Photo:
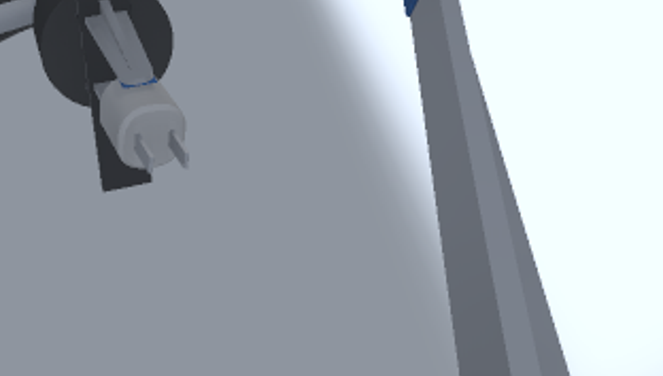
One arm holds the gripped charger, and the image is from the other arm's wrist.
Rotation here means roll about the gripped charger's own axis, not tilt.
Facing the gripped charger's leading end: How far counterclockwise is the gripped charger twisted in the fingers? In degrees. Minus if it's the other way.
-9
